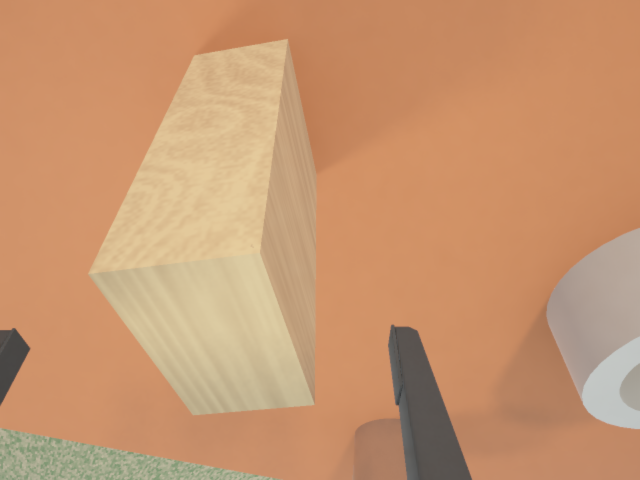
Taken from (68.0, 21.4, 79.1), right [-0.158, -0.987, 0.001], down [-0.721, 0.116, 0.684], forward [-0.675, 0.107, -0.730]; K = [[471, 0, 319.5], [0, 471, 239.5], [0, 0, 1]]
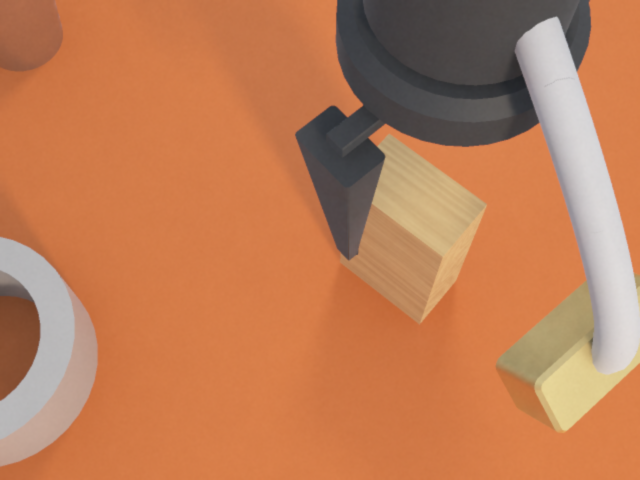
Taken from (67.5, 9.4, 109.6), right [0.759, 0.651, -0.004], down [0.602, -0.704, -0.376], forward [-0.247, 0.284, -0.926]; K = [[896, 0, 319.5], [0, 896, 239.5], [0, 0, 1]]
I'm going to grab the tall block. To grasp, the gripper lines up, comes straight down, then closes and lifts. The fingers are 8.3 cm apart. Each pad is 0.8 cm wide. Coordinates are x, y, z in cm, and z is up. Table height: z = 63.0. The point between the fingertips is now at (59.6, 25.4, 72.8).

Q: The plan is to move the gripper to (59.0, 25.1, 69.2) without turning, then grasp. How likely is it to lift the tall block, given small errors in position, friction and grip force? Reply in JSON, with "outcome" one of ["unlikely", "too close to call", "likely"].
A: {"outcome": "likely"}

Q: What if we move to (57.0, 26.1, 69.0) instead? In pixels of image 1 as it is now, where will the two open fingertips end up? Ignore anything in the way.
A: (101, 288) and (357, 285)

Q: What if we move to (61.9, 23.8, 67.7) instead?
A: (112, 125) and (421, 121)
